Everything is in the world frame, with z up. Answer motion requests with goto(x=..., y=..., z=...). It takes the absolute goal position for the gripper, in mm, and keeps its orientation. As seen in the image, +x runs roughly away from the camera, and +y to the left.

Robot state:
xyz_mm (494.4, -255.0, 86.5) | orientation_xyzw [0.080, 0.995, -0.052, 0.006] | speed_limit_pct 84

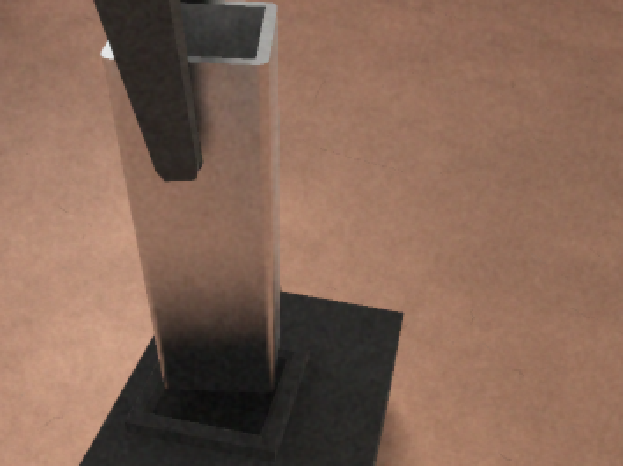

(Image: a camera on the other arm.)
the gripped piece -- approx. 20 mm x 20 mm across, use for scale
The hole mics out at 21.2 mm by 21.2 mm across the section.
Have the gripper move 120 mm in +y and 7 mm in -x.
goto(x=487.4, y=-135.0, z=86.5)
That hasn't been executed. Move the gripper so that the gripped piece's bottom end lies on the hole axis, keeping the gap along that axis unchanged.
goto(x=495.1, y=-254.1, z=86.5)
